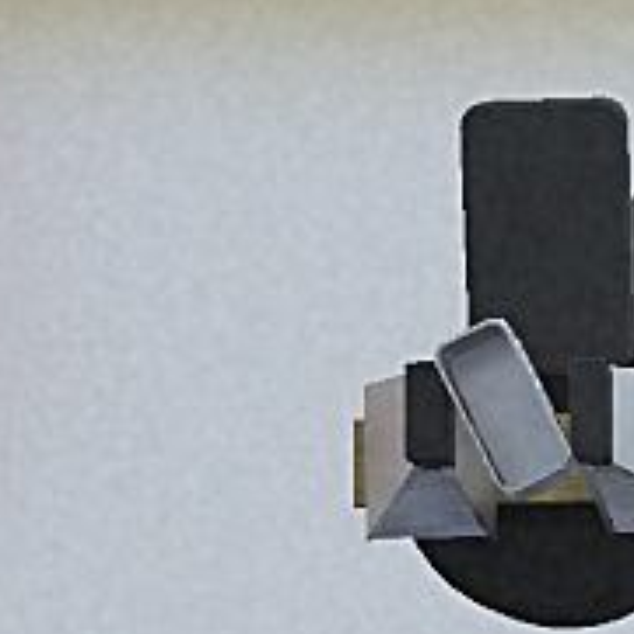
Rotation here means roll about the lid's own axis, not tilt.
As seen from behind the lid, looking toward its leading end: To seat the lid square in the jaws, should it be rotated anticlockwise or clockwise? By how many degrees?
26° anticlockwise
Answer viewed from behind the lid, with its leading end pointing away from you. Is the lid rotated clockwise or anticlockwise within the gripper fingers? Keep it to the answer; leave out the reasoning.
Clockwise
